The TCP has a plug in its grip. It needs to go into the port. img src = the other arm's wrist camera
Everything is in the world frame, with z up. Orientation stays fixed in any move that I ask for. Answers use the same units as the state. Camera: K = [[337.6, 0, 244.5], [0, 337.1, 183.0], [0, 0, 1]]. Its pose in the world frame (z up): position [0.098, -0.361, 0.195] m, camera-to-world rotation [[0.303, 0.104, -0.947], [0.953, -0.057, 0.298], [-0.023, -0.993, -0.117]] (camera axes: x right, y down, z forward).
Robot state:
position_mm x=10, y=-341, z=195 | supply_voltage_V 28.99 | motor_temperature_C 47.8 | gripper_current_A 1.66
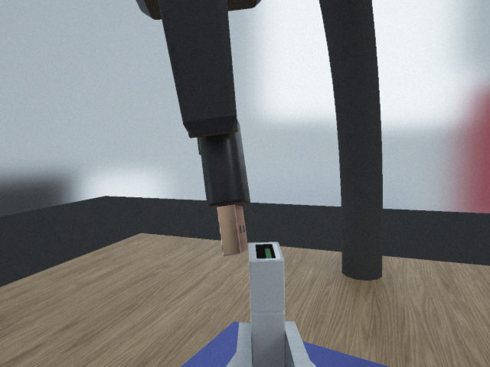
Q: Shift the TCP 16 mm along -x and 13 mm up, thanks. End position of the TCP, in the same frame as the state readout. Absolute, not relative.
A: x=-6, y=-341, z=208
